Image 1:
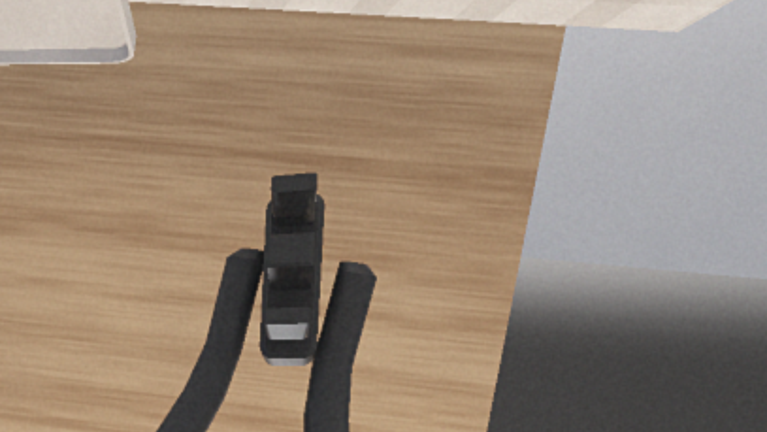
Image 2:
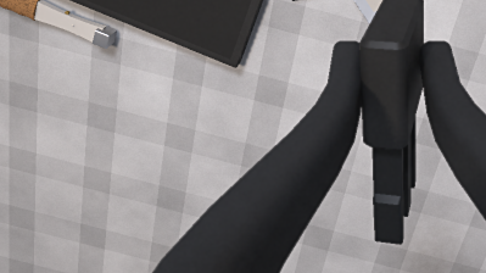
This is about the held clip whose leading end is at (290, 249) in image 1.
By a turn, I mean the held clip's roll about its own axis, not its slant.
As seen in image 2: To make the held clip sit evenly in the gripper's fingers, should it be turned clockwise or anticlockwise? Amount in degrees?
11° anticlockwise
